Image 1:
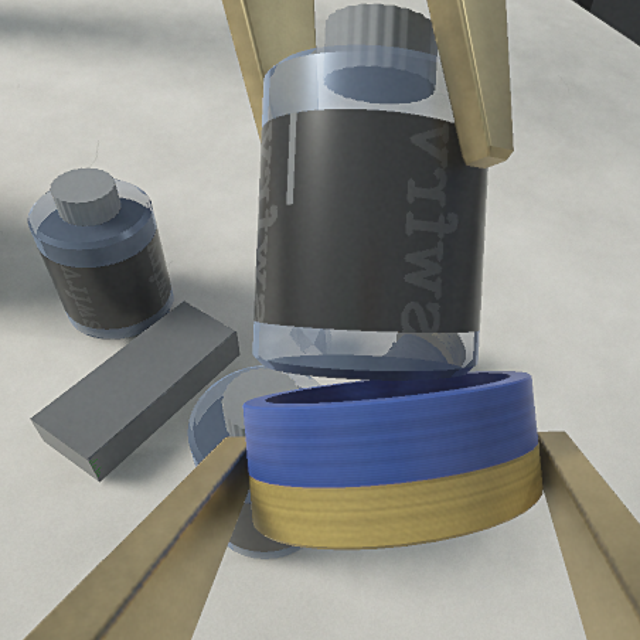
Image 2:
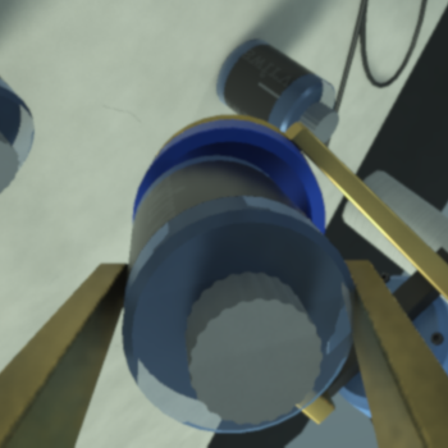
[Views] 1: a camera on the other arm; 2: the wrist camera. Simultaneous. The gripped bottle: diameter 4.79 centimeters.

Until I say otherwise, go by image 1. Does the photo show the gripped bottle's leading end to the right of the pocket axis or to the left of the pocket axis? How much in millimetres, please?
Left, 4 mm
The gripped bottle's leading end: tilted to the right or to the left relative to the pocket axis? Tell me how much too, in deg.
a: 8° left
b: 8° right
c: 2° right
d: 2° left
a
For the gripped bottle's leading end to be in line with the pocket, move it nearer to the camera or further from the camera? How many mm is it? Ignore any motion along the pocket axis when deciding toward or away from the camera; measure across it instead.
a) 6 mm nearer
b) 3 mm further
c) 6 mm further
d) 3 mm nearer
d
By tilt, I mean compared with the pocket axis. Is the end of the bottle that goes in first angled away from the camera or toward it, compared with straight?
away
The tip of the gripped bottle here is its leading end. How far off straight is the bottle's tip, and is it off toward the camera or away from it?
4°, away from the camera
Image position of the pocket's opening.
x=389, y=386
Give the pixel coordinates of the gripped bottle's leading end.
x=366, y=365
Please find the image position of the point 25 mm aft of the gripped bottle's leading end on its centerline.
x=372, y=250
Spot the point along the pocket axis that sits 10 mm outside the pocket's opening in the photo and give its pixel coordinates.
x=384, y=339
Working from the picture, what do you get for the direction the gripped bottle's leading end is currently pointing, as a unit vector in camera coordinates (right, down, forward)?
[-0.05, 1.00, 0.03]
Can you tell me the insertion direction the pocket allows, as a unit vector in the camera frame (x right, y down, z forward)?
[0.09, 0.99, -0.04]
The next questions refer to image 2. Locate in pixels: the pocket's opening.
x=229, y=222
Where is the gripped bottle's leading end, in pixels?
x=213, y=232
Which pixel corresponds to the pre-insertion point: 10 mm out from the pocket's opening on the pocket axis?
x=229, y=234
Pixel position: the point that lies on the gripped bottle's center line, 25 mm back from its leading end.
x=223, y=263
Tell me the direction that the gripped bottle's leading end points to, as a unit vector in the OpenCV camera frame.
[-0.19, -0.16, 0.97]
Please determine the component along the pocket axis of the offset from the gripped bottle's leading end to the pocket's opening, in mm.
5 mm
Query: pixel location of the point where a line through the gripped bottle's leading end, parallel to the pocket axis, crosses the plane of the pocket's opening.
x=213, y=226
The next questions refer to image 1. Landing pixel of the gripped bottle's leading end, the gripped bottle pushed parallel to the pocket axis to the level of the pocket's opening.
x=368, y=387
